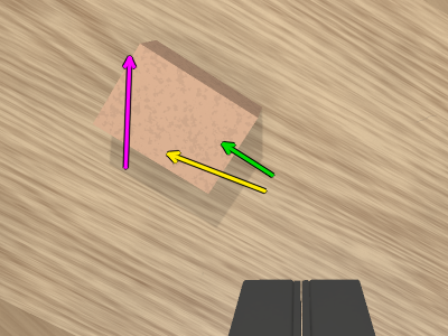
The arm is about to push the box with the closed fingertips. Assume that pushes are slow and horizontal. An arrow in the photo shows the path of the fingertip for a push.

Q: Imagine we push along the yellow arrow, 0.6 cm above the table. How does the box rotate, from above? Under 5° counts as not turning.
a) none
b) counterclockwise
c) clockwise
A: c

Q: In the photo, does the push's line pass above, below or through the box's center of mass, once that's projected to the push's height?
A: Below it

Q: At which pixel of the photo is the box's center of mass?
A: [181, 115]

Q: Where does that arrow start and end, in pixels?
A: From [264, 191] to [168, 153]
